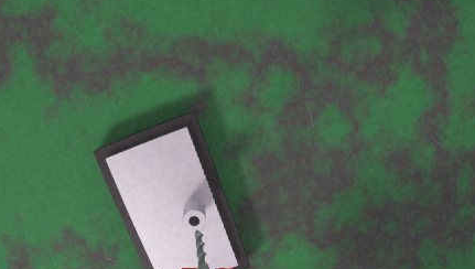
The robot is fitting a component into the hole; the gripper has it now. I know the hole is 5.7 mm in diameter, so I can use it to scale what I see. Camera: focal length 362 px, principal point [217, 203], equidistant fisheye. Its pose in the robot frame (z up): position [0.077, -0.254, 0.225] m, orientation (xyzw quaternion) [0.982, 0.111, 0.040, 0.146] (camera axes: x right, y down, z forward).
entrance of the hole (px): [194, 221]
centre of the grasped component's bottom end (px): [198, 233]
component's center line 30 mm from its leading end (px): [202, 259]
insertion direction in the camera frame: [-0.05, -0.30, 0.95]
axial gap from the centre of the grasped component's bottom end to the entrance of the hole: 19.1 mm
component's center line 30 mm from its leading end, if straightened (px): [198, 259]
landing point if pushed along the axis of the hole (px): [198, 220]

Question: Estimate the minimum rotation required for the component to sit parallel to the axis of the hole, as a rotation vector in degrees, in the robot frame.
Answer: [1, -3, 0]

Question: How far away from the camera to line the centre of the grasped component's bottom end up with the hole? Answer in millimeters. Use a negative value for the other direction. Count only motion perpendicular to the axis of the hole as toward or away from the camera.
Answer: 0.7

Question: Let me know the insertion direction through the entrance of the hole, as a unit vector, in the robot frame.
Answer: [0.00, 0.00, -1.00]

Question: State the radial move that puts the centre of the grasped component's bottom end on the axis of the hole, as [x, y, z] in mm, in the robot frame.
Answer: [-2.4, -1.2, 0.0]
